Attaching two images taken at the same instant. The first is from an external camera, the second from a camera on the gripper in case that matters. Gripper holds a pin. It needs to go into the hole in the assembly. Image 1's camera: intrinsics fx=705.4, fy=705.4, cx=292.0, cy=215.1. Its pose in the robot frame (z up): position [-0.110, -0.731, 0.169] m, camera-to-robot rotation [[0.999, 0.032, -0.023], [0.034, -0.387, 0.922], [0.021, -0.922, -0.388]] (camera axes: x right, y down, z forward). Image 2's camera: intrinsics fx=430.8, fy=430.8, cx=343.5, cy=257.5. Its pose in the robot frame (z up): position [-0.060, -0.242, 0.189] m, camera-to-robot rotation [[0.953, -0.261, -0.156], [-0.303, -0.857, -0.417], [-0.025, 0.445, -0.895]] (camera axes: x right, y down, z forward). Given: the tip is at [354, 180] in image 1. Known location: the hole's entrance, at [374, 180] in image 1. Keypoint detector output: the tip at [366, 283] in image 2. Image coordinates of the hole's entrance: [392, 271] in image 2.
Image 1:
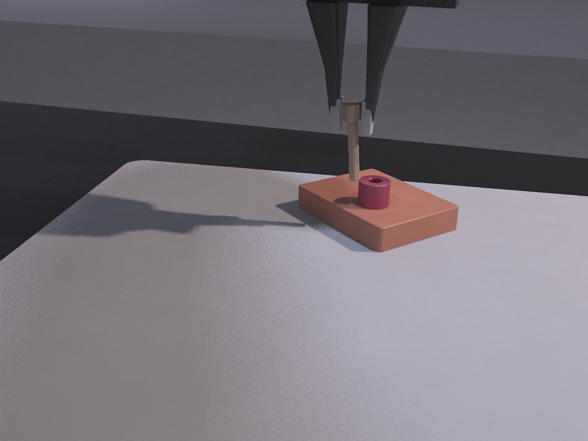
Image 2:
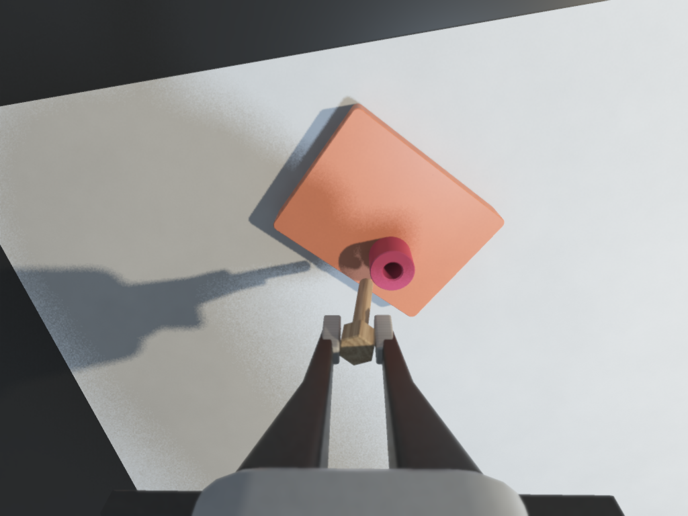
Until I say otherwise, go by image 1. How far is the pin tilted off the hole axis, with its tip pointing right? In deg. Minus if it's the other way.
5
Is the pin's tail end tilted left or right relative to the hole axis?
left
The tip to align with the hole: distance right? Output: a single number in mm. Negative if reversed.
12.1
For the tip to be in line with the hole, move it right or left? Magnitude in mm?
right, 12.1 mm
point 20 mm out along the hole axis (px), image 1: [377, 148]
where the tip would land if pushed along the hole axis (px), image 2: [366, 283]
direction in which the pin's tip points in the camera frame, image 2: [0.12, -0.43, 0.89]
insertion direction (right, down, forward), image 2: [0.02, -0.44, 0.90]
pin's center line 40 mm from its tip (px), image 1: [352, 114]
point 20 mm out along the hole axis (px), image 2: [396, 296]
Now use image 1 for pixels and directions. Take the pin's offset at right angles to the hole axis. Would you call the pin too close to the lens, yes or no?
Yes
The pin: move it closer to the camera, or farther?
Farther
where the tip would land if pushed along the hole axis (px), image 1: [354, 181]
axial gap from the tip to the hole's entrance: 0.4 mm
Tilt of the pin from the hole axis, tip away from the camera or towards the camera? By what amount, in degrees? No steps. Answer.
towards, 2°
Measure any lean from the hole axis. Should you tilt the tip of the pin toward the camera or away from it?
away
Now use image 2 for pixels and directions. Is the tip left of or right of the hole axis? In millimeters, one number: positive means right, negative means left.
-11.7
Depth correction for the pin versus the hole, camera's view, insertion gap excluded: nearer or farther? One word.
nearer
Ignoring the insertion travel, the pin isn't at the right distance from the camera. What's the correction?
Bring it closer to the camera.
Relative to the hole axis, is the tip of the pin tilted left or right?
right
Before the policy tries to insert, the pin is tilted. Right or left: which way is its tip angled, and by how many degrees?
Right, 5 degrees
